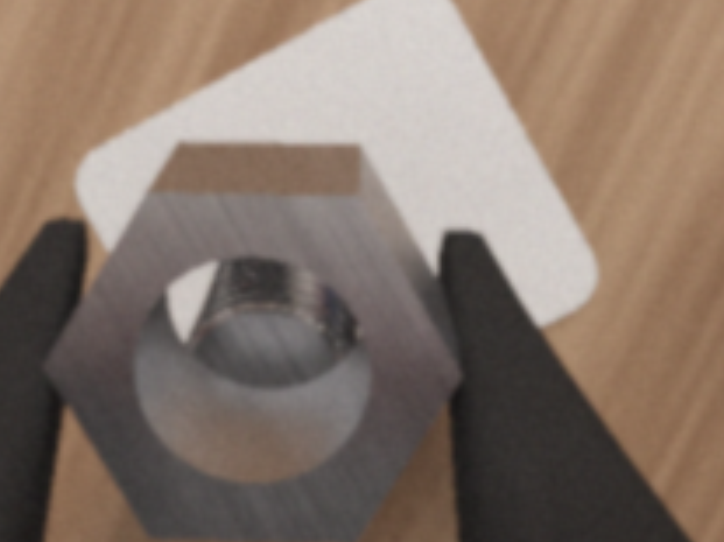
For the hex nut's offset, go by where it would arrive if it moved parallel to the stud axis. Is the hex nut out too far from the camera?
No
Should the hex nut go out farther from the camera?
Yes
